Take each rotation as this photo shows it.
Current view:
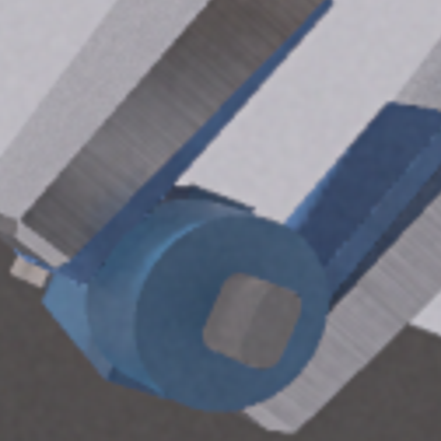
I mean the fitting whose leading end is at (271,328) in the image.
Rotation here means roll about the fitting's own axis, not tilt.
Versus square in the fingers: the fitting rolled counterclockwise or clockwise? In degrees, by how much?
counterclockwise, 18°
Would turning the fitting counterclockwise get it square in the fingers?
no
